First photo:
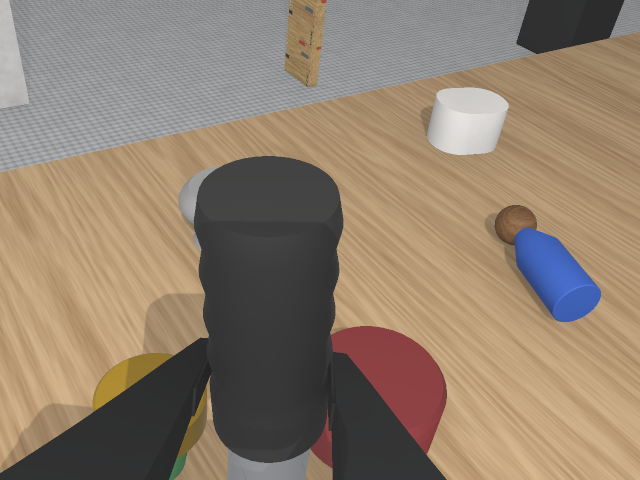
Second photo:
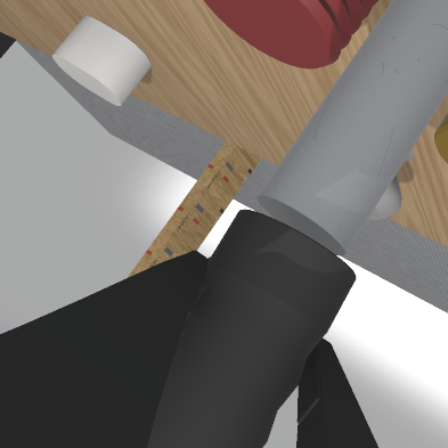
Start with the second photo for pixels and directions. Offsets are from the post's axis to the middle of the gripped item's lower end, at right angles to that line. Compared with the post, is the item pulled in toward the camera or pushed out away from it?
Pulled in
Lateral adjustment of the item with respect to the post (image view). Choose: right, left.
Left
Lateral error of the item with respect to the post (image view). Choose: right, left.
Right
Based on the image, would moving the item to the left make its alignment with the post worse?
No
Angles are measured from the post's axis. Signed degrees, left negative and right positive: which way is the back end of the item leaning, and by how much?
+3°
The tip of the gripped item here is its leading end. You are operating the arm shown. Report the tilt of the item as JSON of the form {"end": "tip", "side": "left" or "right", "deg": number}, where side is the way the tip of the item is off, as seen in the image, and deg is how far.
{"end": "tip", "side": "left", "deg": 3}
